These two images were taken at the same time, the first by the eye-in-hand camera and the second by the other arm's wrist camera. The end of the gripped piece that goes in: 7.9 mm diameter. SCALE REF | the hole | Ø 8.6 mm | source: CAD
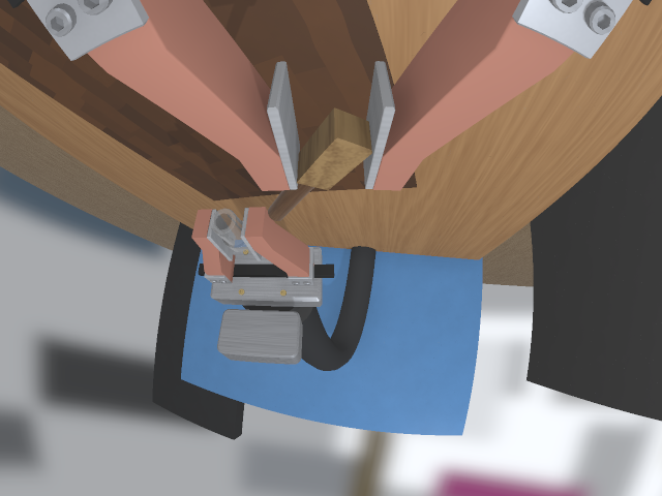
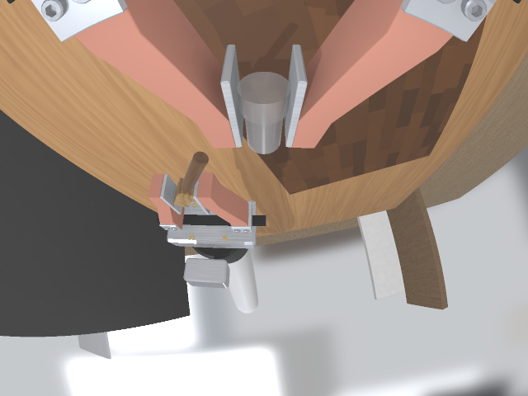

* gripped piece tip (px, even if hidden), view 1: (275, 213)
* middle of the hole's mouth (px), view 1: (222, 220)
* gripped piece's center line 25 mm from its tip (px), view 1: (297, 189)
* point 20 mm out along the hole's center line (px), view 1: (206, 204)
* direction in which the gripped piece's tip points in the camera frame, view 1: [-0.48, 0.24, 0.84]
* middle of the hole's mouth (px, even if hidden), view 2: (263, 140)
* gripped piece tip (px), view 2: (201, 157)
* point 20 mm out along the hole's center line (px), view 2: (263, 164)
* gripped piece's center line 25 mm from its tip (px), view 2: (191, 178)
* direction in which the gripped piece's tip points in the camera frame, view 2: [0.48, -0.32, -0.82]
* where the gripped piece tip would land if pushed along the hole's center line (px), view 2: (195, 145)
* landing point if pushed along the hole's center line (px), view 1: (280, 221)

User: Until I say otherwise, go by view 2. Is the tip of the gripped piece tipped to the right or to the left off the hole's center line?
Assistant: right

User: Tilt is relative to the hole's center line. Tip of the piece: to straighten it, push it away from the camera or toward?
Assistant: Away

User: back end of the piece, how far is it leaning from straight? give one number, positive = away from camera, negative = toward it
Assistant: +8°

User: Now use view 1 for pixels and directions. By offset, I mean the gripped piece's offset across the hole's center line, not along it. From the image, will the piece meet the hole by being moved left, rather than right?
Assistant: Yes

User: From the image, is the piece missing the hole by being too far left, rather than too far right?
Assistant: No
